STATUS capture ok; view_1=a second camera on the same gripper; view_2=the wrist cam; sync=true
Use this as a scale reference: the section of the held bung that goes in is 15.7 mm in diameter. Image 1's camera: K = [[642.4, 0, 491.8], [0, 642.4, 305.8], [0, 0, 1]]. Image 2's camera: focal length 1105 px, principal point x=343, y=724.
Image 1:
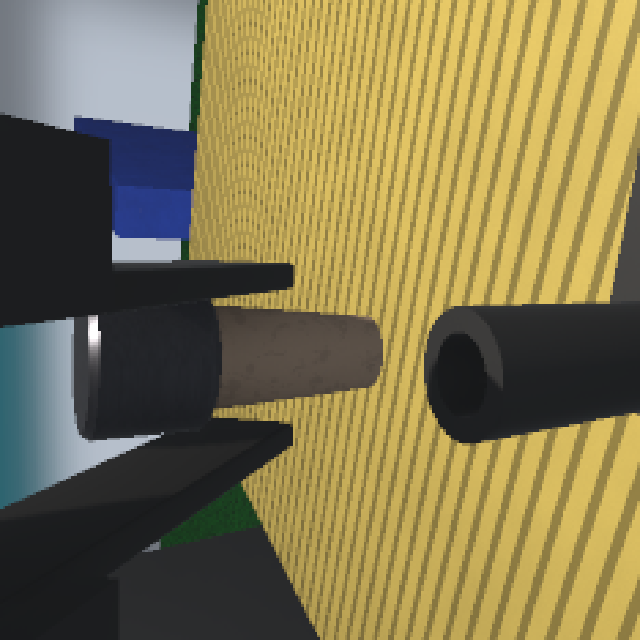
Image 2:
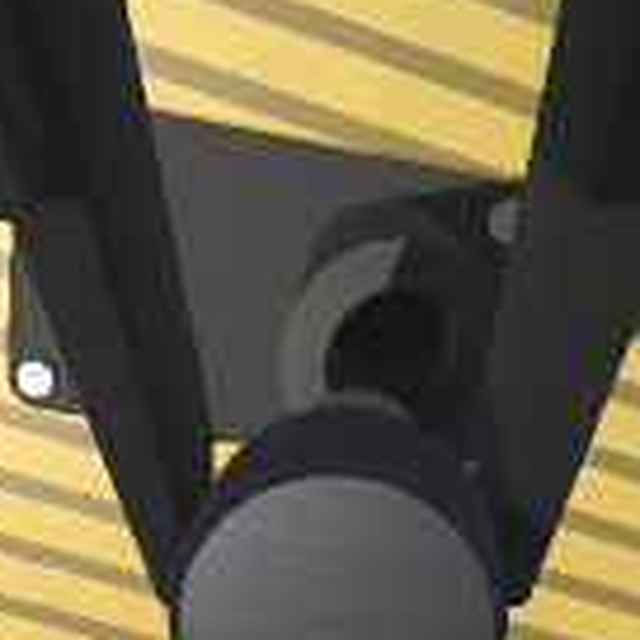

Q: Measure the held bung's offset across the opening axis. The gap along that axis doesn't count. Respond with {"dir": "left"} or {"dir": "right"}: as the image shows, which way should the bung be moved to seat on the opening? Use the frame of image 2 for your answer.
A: {"dir": "right"}

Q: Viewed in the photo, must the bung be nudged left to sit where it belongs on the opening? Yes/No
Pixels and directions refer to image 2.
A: No

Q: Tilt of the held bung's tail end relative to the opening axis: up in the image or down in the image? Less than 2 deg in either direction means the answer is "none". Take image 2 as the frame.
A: none

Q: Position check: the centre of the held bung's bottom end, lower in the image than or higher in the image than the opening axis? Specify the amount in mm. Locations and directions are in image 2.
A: Lower, 5.1 mm

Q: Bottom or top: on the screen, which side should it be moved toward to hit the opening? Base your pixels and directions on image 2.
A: top
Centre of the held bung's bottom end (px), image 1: x=365, y=351
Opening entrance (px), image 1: x=460, y=375
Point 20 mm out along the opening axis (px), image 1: x=365, y=385
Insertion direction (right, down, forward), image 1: [0.79, -0.02, 0.62]
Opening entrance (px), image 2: x=400, y=369
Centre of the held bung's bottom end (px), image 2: x=356, y=456
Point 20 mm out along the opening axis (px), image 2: x=408, y=409
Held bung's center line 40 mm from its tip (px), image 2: x=338, y=610
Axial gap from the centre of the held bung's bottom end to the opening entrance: 17.4 mm
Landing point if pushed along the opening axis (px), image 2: x=355, y=416
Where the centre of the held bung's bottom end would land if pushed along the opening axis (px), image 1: x=446, y=345
